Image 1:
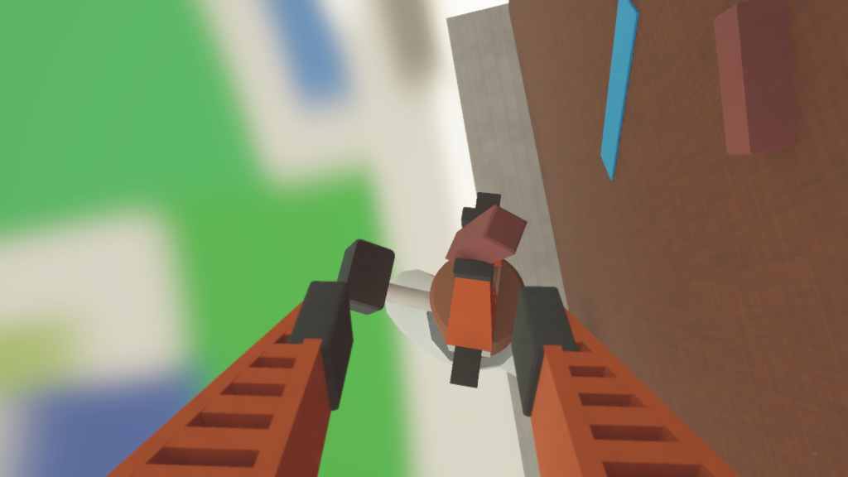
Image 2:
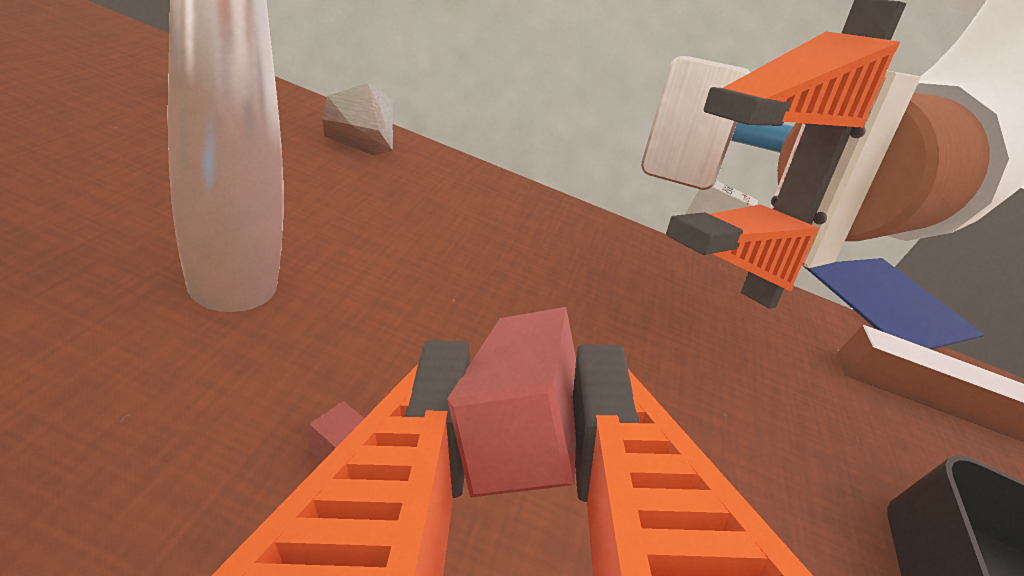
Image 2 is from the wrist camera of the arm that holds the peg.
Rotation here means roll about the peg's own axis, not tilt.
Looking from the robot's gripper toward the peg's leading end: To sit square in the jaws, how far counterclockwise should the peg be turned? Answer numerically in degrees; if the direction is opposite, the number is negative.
-13
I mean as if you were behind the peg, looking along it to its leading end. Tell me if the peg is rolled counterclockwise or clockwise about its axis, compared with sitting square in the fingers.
Counterclockwise
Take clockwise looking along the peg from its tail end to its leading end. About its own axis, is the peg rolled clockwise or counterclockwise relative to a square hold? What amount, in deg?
Counterclockwise, 13°
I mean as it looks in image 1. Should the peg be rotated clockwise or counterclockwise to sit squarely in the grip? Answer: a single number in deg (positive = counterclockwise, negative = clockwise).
13
